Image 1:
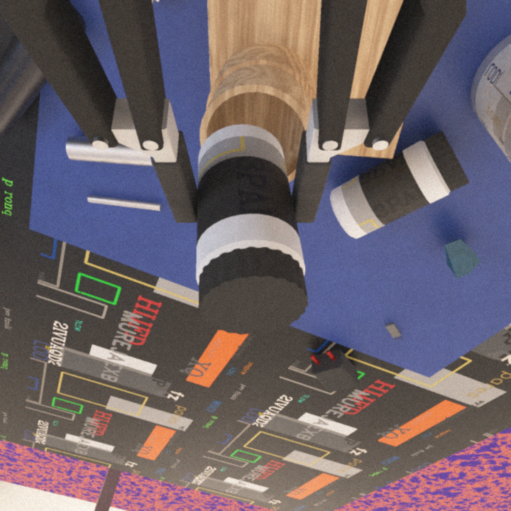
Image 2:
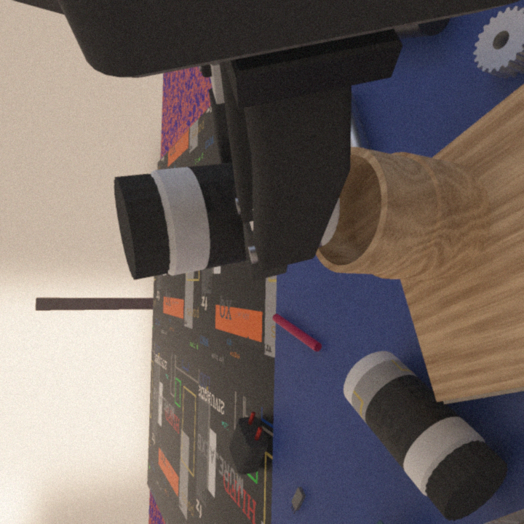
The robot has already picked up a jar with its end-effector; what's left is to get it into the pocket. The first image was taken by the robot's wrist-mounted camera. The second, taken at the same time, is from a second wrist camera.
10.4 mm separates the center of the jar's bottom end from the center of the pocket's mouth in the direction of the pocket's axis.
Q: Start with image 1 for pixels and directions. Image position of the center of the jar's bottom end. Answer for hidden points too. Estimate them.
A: [241, 159]

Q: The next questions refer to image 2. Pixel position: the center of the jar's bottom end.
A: [315, 201]

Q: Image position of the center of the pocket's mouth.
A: [342, 210]

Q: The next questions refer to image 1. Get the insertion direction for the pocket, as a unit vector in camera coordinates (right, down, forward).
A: [0.10, -0.67, 0.74]

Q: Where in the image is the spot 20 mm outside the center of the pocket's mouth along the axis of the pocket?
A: [251, 163]

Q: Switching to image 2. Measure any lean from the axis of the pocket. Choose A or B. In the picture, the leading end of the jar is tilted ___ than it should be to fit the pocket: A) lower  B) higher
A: B

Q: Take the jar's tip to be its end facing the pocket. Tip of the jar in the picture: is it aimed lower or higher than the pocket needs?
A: higher

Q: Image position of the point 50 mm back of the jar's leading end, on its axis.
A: [209, 216]

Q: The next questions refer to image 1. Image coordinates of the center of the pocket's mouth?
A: [255, 142]

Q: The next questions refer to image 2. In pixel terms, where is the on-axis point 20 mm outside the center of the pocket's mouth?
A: [304, 206]

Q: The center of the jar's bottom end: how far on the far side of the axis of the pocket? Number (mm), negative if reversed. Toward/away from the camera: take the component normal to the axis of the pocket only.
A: 7

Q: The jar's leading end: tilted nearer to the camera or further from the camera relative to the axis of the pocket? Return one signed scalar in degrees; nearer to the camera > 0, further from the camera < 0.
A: 1

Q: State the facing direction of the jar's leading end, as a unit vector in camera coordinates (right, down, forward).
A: [0.90, -0.18, 0.39]

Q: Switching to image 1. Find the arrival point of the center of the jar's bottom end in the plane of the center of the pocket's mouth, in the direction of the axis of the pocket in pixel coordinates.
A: [243, 148]

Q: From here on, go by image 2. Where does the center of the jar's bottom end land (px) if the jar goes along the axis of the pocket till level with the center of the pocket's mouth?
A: [334, 203]

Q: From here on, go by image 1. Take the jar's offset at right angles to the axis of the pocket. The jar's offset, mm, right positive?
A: -5 mm

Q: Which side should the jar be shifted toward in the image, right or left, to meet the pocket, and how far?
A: Right, 5 mm
